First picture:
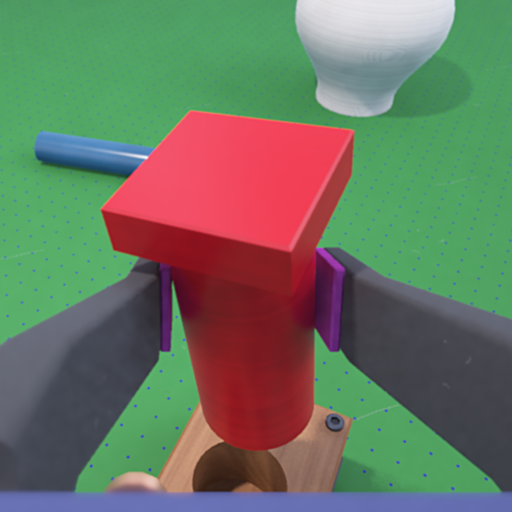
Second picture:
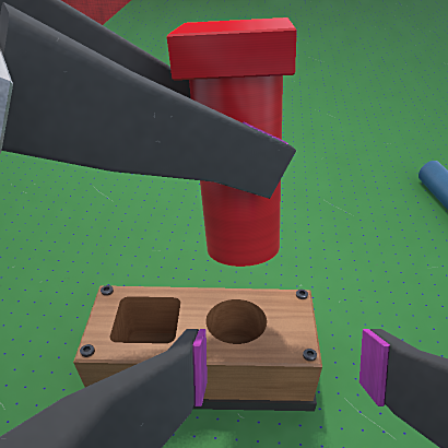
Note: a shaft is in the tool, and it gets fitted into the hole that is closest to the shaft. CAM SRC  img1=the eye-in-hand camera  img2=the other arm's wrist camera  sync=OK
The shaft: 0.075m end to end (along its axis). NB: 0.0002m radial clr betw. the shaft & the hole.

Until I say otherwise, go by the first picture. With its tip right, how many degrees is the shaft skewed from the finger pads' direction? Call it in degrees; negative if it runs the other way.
9
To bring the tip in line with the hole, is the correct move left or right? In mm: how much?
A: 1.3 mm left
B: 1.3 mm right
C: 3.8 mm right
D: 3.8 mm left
A
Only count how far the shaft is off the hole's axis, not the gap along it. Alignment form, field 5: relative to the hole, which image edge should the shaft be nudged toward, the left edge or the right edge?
Left edge
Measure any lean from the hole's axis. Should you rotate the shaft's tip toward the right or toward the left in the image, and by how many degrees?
Toward the left, 8°
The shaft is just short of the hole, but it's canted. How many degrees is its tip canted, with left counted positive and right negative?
-8°
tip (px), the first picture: (256, 398)
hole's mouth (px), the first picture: (239, 483)
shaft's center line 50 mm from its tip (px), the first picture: (242, 265)
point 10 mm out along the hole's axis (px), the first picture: (241, 468)
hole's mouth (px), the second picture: (236, 320)
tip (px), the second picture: (243, 247)
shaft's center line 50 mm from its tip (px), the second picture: (237, 115)
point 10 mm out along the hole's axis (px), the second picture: (236, 306)
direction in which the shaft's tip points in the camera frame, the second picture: [0.04, 0.76, 0.65]
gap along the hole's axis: 45.7 mm
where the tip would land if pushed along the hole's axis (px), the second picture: (241, 321)
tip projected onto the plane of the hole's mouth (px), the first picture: (244, 478)
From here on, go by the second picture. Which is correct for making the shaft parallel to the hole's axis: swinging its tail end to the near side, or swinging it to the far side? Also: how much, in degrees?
near side, 8°
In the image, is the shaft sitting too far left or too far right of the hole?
Right
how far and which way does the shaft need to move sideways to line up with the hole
2.3 mm left
